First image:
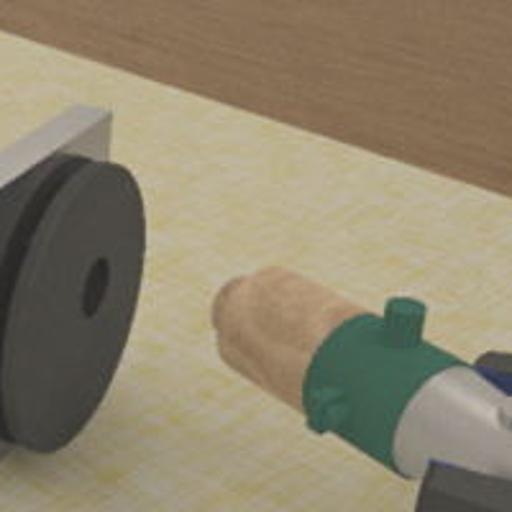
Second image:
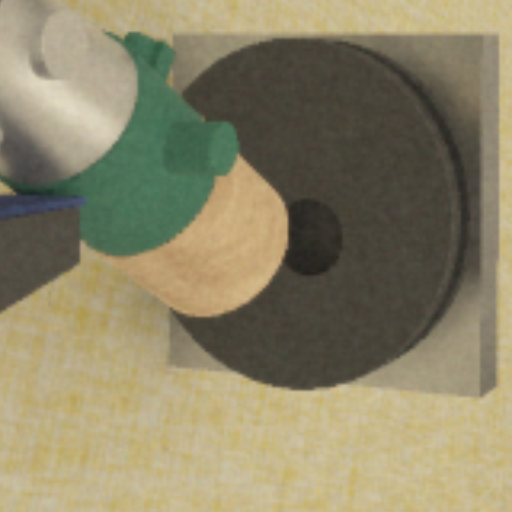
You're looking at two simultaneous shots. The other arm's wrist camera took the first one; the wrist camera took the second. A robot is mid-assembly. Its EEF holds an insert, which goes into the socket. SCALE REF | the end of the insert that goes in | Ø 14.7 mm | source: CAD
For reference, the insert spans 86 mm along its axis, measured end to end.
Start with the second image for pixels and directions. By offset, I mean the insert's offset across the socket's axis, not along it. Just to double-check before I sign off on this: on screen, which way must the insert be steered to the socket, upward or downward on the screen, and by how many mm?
Upward, 1 mm

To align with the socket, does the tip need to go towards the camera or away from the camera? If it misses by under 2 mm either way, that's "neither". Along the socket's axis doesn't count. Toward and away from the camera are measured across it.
away

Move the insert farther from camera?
Yes

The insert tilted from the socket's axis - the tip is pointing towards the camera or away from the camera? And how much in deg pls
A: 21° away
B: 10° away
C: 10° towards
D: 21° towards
B

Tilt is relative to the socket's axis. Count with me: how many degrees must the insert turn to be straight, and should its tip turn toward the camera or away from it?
10 degrees, toward the camera.

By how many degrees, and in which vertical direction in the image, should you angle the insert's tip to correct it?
28° up

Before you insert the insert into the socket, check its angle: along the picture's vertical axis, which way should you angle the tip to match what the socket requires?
Up
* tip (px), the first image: [235, 304]
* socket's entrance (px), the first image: [96, 288]
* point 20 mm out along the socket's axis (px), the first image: [175, 308]
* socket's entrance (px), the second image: [307, 237]
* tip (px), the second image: [240, 262]
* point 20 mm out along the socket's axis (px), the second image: [255, 251]
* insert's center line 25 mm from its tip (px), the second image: [171, 202]
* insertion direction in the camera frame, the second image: [0.35, 0.03, 0.94]
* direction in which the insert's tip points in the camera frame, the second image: [0.28, 0.52, 0.81]
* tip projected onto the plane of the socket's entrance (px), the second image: [330, 238]
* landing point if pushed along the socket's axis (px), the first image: [97, 269]

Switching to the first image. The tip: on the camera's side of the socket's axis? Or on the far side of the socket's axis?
camera's side

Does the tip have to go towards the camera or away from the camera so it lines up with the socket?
away
